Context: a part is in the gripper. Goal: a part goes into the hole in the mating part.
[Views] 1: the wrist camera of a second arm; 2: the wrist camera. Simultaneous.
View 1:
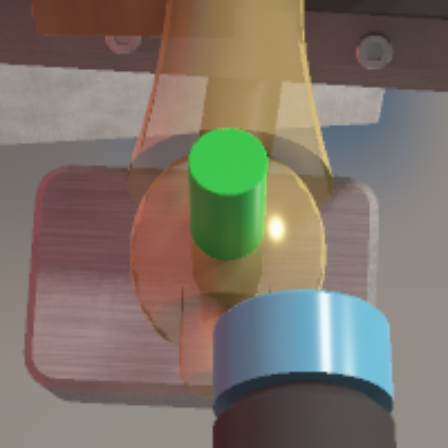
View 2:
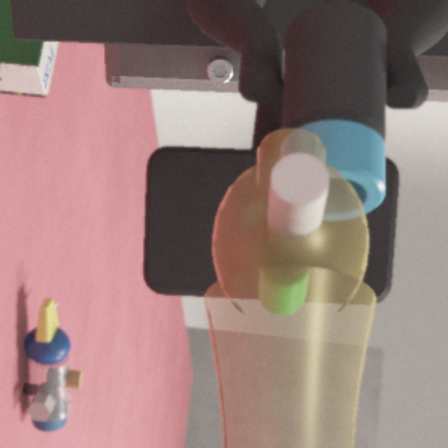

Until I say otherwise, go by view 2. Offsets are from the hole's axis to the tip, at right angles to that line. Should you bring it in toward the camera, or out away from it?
Out away from it
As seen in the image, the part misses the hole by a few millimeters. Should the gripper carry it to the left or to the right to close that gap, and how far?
To the right, 4.7 mm
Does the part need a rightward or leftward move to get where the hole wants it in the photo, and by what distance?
Rightward, 4.7 mm
